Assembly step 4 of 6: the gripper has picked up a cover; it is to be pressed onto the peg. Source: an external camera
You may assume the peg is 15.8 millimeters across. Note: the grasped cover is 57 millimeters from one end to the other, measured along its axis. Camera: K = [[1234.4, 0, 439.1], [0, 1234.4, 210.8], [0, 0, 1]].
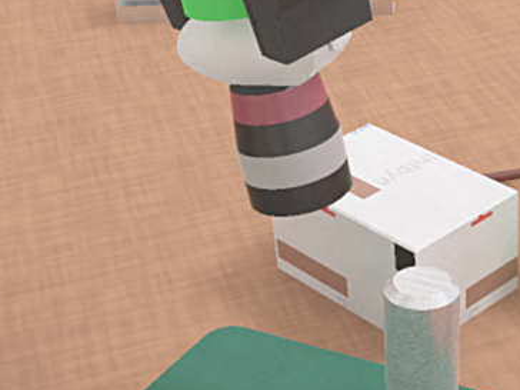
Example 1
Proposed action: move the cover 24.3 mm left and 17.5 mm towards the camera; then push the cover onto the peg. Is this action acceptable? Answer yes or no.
No. That move goes the wrong way. Swing the cover's rear end 9.8° right, pivoting on its leading end. Shift the cover 24.3 mm right and 17.5 mm towards the camera. Then guide it straight on.
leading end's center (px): (301, 192)
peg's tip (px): (421, 280)
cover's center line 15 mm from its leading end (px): (286, 128)
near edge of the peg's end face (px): (423, 295)
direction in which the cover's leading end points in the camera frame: [0.17, 0.88, 0.45]
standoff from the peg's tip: 12.1 mm
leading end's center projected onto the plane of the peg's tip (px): (304, 242)
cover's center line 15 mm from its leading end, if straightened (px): (298, 127)
